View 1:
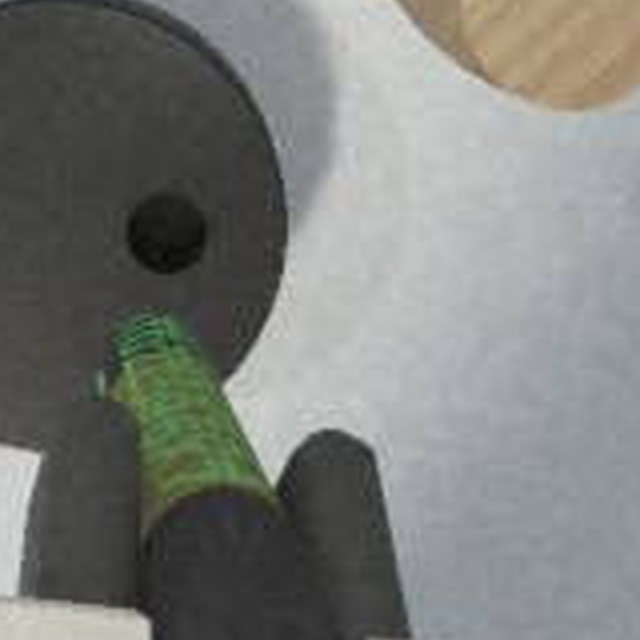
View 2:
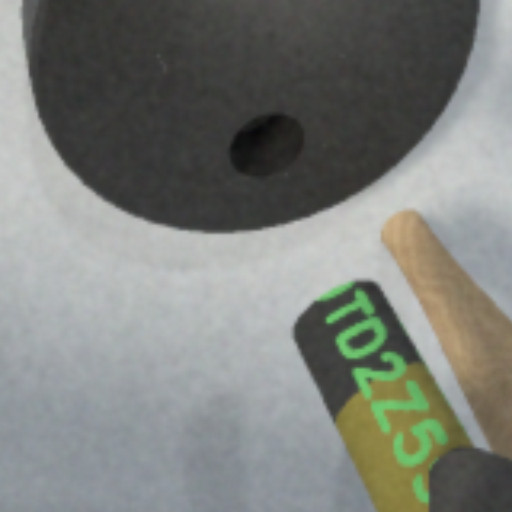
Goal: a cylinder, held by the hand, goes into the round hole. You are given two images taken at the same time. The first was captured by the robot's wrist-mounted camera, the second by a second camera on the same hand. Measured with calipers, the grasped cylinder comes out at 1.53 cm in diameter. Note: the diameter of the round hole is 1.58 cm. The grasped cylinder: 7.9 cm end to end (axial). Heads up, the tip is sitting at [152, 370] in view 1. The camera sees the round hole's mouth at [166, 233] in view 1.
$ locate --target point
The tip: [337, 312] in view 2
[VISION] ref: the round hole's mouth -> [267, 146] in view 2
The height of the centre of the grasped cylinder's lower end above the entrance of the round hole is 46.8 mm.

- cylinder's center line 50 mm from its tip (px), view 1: [219, 574]
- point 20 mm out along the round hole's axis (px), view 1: [162, 272]
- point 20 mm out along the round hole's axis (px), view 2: [301, 206]
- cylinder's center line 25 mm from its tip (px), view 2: [416, 459]
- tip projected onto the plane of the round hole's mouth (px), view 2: [249, 146]
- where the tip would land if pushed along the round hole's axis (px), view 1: [164, 253]

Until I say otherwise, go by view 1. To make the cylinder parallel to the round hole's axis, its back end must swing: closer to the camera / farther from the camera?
farther

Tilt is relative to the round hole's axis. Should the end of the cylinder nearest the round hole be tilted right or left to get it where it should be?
right

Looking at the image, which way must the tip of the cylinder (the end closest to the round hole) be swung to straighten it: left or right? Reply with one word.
right

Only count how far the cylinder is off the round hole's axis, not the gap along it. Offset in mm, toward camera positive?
-3.8 mm

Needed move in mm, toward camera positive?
3.8 mm
